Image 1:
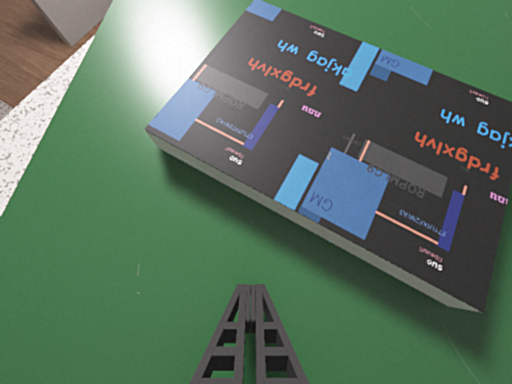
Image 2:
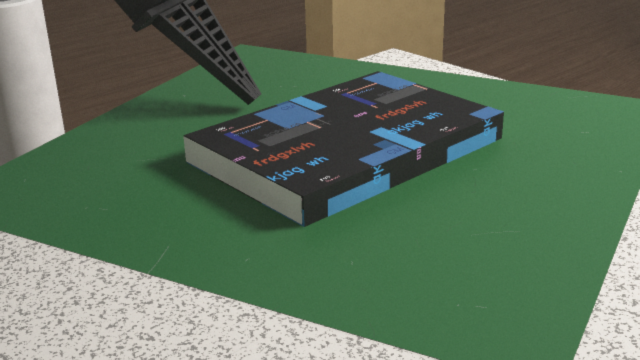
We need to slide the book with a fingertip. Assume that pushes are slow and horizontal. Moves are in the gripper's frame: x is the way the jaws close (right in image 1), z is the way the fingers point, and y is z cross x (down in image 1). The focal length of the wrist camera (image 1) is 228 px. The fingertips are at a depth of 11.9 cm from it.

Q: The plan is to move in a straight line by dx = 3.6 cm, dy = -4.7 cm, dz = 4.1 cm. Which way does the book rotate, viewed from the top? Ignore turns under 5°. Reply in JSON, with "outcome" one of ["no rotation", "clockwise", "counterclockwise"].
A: {"outcome": "no rotation"}

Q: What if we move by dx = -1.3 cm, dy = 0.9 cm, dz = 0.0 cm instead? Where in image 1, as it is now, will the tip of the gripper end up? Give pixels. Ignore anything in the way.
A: [227, 302]

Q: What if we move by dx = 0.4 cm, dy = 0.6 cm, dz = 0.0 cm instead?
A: [257, 298]

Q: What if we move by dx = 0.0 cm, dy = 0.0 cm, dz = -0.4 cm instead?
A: [250, 295]
